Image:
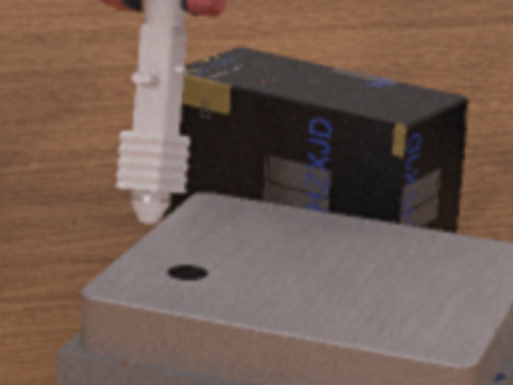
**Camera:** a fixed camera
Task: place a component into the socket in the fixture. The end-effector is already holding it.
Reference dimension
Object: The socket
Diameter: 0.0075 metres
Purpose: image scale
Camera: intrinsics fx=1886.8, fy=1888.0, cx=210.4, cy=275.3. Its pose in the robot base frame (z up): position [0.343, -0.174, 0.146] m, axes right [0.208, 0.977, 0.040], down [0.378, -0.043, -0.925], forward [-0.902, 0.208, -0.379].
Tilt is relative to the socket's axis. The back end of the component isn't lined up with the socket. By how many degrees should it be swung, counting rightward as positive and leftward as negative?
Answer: -3°

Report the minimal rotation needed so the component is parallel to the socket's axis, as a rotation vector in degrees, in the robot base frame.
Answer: [7, 18, 0]

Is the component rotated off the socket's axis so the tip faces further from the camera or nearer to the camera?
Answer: Nearer

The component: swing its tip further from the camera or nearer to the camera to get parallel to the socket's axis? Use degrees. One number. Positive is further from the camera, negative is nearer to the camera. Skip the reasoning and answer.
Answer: 19

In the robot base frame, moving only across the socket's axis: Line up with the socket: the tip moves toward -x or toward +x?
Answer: -x

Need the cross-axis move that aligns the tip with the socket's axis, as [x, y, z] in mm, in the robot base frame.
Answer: [-2.7, 7.9, 0.0]

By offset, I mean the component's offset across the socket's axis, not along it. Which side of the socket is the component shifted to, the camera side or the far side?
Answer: The camera side, 4 mm.

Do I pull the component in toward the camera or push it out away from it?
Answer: Push it out away from the camera, 4 mm.

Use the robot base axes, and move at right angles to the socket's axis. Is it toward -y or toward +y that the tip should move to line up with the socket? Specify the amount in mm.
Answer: +y, 8 mm
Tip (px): [148, 222]
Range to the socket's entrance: 33.6 cm
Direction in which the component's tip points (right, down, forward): [-0.08, 0.99, 0.06]
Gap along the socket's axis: 11 mm
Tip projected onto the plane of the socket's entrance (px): [146, 280]
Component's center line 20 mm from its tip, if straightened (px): [151, 112]
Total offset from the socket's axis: 8 mm
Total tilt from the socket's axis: 19 degrees
